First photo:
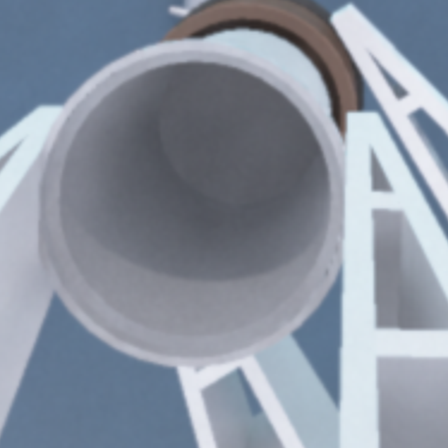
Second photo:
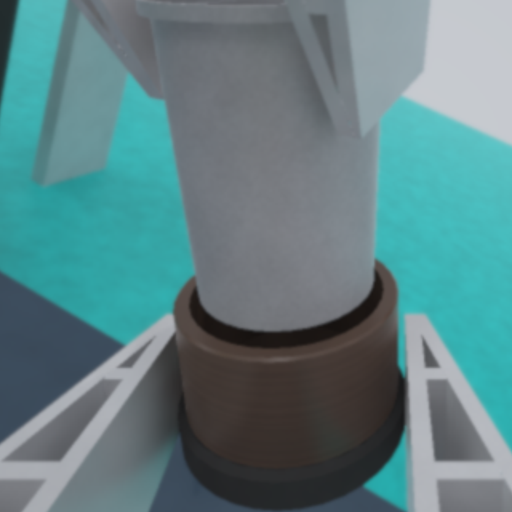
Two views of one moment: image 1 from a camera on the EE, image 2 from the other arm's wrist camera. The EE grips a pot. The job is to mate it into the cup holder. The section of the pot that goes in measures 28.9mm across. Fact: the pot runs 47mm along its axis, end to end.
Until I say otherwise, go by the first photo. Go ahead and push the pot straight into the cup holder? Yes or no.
Yes. It's lined up and straight, so push it straight in.
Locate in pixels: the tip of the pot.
(242, 118)
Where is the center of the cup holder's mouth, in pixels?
(243, 116)
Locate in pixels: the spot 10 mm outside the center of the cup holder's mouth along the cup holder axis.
(236, 129)
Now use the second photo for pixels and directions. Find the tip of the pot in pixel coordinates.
(288, 280)
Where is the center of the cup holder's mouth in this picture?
(288, 289)
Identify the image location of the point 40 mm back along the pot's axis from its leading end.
(272, 42)
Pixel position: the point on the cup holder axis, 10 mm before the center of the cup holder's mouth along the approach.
(285, 236)
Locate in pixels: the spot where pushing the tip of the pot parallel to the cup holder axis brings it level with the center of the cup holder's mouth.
(288, 289)
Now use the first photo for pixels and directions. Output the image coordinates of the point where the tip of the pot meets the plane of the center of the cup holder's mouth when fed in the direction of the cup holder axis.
(243, 116)
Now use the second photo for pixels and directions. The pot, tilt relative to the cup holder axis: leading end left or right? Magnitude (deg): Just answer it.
0°
